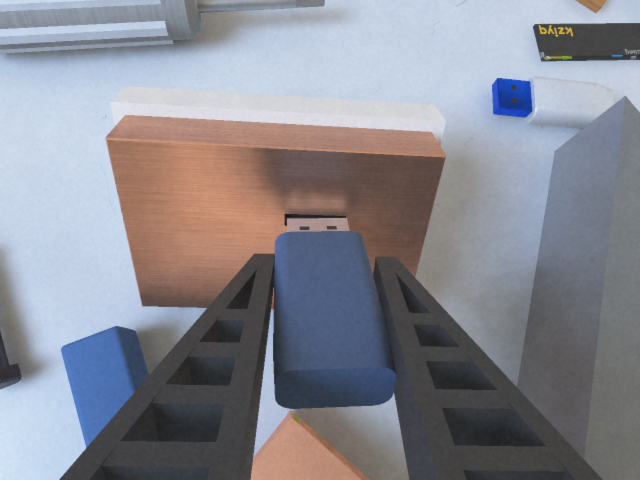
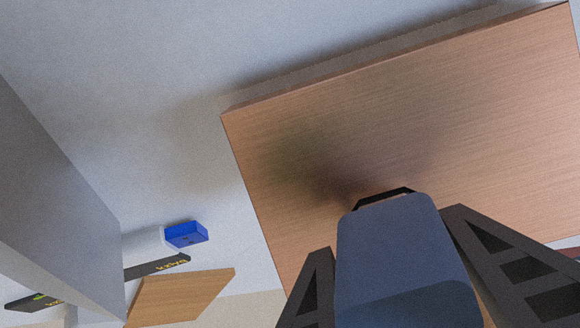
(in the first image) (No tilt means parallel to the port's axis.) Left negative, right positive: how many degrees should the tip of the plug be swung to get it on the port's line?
1.9°
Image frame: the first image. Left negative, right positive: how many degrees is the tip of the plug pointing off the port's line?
-1.9°
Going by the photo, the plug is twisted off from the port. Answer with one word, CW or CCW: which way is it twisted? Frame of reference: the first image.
CCW
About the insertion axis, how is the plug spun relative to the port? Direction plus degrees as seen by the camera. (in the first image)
CCW 2.0°
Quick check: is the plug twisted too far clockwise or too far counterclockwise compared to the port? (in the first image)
counterclockwise
